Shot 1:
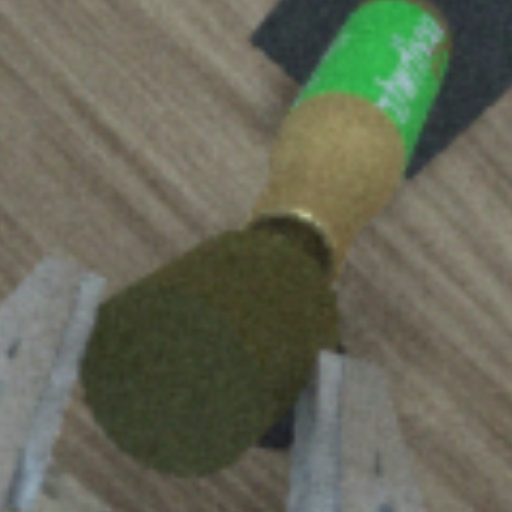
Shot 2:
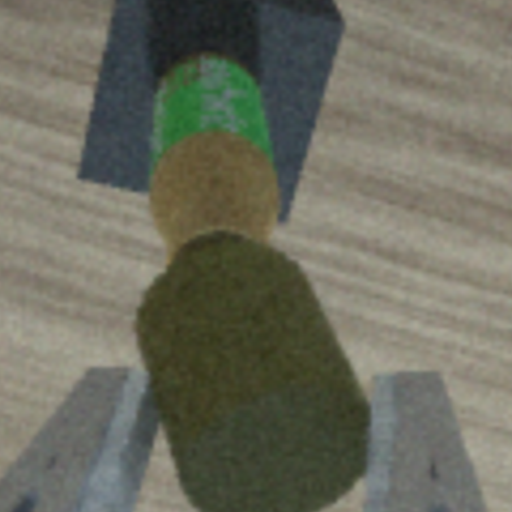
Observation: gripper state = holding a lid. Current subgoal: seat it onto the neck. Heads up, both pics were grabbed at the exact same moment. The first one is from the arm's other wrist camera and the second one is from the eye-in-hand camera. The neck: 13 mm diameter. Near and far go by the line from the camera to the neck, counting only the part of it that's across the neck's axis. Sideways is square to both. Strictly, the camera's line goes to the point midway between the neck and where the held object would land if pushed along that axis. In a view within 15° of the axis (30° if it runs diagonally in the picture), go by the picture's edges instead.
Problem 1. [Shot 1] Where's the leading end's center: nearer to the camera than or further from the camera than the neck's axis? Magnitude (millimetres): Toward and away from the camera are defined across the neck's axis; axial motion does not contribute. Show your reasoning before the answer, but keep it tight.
Shot 1: leading end at (256, 313), neck at (287, 255)
Shot 2: leading end at (223, 314), neck at (220, 278)
Let g be the gap along the axis, d the offset away from shot 1's camera, and s the offset to the right in shot 1
s ≈ 0.0 mm
In shot 1 it looks 7.4 mm out along the axis: 0.61 g + 0.79 d = 7.4
In shot 2 it looks 3.9 mm out along the axis: 0.45 g - 0.89 d - 0.03 s = 3.9
Solving: g = 10.8 mm, d = 1.1 mm
Answer: Further, 1.1 mm
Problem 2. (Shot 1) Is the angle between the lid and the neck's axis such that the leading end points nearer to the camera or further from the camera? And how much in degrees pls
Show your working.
Leading end at (256, 313)
20 mm back along its center line: (177, 376)
If it were straight, that would be at (196, 428)
The difference has a component of 30.5 px nearer to the camera
At about 6.98 px/mm, that's 30.5 / 6.98 = 4.4 mm
Its tail end leans asin(4.4 / 20) = 13° that way, so its leading end points further from the camera
Answer: Further, 13°
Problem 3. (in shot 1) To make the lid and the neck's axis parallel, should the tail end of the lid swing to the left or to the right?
Right
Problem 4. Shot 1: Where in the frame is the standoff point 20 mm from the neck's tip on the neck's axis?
(234, 357)
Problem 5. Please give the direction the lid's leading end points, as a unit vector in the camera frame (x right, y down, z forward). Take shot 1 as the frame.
[0.32, -0.13, 0.94]
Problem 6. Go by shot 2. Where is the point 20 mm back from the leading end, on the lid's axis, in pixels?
(275, 444)
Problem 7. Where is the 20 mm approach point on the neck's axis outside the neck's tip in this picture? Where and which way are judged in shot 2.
(227, 366)
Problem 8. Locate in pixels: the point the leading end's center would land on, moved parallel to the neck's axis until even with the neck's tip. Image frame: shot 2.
(220, 270)
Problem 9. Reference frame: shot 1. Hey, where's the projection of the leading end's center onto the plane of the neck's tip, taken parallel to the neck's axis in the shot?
(284, 261)
